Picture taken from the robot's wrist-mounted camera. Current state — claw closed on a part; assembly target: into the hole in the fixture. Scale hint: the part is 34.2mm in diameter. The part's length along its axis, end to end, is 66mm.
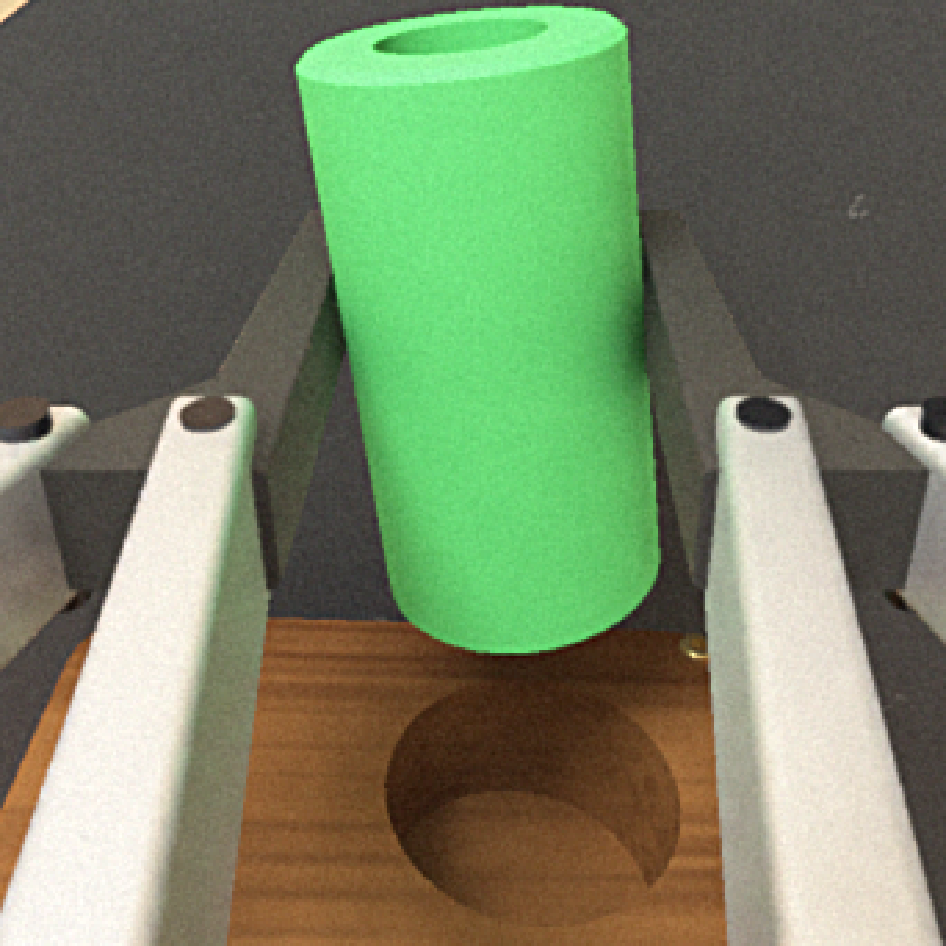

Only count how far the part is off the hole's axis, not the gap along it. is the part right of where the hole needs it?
no

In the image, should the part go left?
No

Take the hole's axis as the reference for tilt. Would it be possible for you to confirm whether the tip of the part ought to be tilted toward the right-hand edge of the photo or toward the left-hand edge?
It ought to be tilted toward the left-hand edge.

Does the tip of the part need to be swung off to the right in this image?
No.

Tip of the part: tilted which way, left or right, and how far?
11° to the right

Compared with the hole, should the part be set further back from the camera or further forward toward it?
Further forward
